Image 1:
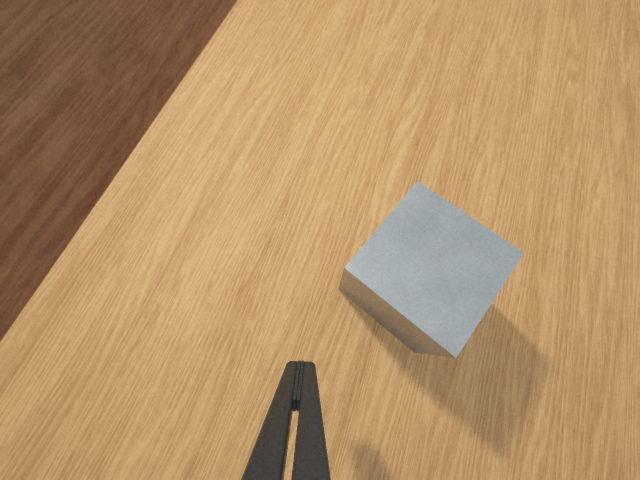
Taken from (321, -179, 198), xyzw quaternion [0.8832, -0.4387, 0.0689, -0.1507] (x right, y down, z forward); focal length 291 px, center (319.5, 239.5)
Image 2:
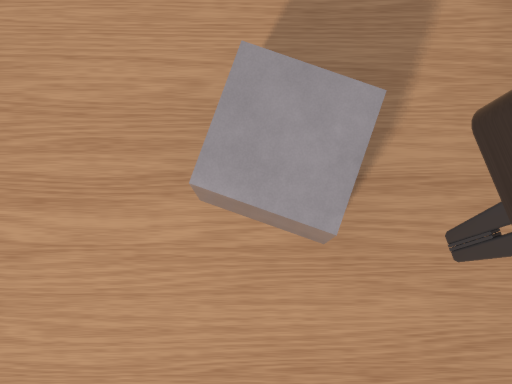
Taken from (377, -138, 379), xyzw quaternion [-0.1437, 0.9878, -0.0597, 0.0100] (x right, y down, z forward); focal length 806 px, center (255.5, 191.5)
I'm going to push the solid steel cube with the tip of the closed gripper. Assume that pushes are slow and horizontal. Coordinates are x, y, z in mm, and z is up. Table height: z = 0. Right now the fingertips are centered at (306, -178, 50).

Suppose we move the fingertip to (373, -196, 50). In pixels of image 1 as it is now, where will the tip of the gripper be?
(410, 276)

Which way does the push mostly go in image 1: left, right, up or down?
right

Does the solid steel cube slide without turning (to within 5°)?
Yes
